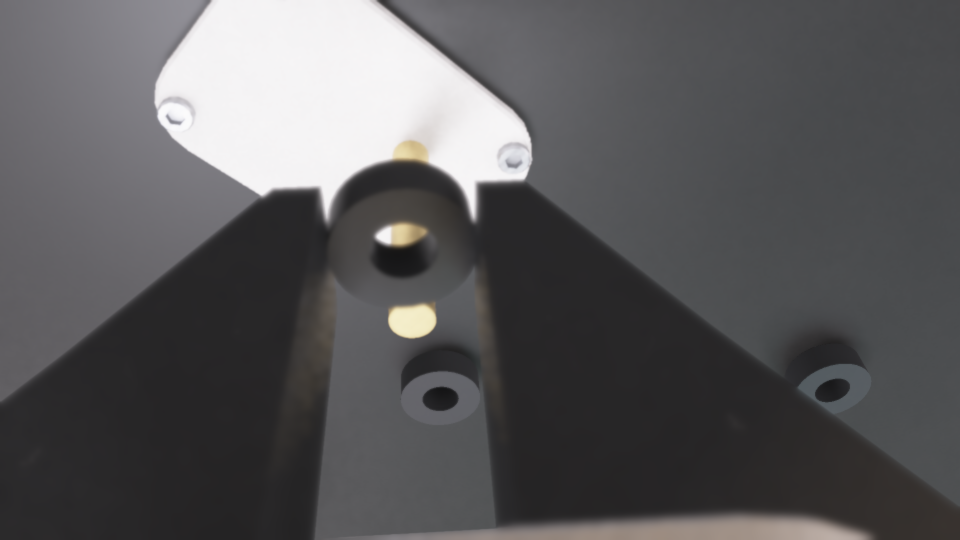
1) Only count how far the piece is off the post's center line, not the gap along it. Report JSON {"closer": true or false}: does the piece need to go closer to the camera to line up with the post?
{"closer": false}
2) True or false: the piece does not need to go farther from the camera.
False
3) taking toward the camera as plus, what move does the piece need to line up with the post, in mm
-19.0 mm
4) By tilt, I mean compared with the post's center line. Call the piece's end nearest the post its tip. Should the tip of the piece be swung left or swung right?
It should be swung right.
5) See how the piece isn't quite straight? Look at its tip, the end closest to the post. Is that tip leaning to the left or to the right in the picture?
Left
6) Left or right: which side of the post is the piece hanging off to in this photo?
left
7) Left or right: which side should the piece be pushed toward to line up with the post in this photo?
right
